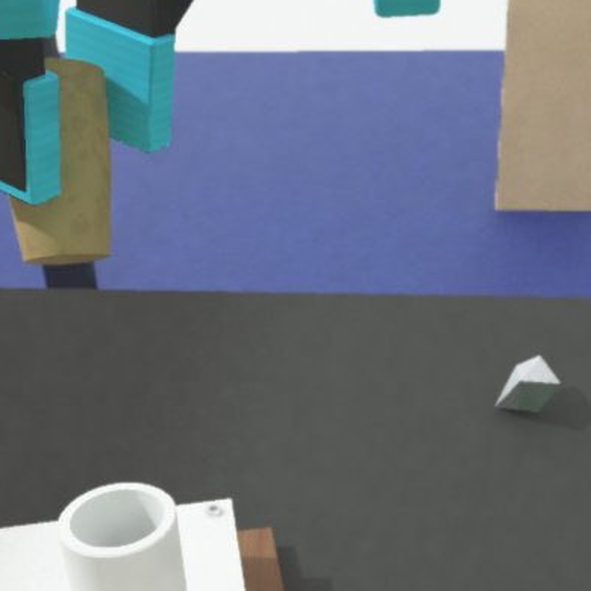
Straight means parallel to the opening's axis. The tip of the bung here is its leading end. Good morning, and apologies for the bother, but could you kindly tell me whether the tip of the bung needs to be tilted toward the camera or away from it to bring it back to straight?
Away
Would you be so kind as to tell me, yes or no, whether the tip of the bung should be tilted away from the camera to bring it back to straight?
Yes
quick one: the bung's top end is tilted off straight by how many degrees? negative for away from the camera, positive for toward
-29°
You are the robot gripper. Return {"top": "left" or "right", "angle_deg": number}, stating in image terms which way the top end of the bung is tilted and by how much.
{"top": "right", "angle_deg": 4}
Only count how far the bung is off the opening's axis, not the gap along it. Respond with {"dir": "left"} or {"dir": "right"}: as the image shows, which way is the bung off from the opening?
{"dir": "left"}
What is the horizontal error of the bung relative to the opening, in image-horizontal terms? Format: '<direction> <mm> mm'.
left 0.8 mm
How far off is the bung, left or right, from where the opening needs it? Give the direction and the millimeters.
0.8 mm left
